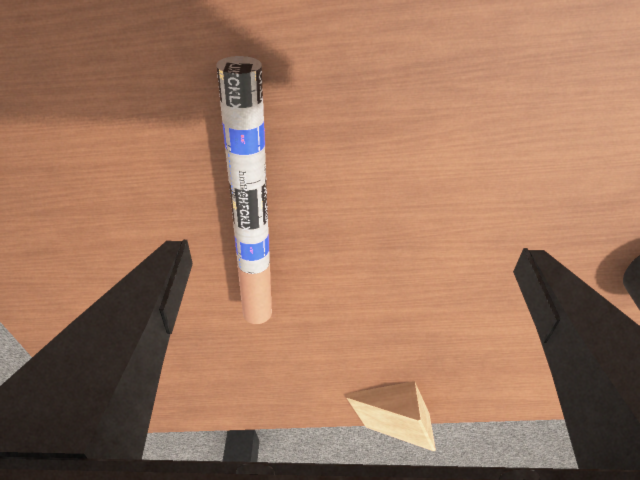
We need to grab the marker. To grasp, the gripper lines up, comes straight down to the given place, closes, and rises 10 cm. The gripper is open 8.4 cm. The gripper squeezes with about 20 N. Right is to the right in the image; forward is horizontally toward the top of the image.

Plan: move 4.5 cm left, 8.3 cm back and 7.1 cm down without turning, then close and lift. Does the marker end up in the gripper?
No

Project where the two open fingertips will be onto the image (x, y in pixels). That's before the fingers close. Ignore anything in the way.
(162, 272) and (333, 276)
